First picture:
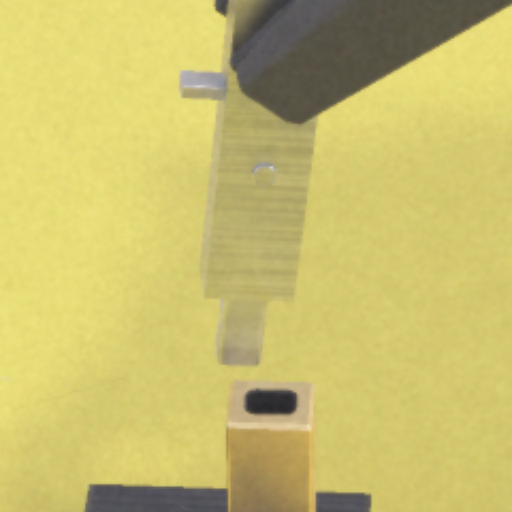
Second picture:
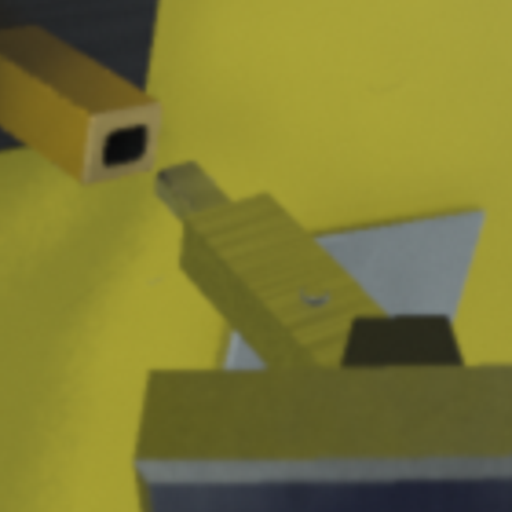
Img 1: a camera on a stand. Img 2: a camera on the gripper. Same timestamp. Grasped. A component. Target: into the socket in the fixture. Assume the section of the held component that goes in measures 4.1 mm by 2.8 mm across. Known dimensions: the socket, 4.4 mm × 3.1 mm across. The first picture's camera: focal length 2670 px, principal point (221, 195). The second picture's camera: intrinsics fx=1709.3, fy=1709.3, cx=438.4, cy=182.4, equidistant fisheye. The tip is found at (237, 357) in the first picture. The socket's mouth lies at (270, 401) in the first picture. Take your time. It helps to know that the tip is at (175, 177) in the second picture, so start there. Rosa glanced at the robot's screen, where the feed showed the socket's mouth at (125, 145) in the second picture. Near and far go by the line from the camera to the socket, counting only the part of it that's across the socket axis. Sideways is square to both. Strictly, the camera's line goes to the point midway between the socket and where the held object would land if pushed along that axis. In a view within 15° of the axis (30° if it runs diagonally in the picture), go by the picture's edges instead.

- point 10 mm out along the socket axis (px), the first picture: (269, 316)
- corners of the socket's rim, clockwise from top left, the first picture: (248, 390), (295, 391), (293, 413), (245, 412)
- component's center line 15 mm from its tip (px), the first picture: (254, 215)
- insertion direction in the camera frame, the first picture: [0.03, 0.80, 0.59]
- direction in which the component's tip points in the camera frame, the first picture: [-0.10, 0.87, 0.48]
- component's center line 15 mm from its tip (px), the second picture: (270, 279)
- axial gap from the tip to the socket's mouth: 3.4 mm
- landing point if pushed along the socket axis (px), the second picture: (150, 161)
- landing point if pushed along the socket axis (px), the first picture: (238, 386)

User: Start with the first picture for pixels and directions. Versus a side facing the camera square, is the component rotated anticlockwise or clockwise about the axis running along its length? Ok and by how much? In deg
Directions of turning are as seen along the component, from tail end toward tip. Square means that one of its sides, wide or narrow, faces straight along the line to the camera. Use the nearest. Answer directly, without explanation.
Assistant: anticlockwise, 9°

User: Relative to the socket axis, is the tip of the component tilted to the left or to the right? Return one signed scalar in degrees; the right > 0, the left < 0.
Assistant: -7

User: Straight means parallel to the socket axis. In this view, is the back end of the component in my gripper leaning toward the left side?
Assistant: No

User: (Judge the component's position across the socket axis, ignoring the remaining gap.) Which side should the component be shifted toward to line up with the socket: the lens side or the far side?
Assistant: the lens side

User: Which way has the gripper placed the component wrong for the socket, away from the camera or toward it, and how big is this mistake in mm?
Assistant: Away from the camera, 2.3 mm.

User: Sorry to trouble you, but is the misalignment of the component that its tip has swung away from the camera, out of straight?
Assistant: No

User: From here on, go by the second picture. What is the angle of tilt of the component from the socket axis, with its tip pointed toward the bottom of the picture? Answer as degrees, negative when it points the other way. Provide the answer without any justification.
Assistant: -10

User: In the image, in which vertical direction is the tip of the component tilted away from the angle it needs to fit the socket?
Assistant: Up
